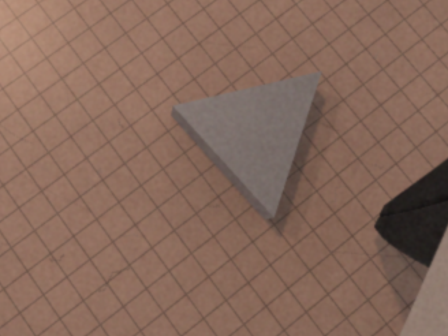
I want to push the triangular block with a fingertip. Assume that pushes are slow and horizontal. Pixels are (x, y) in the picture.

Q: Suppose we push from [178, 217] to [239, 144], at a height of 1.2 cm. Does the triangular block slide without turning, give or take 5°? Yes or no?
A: Yes
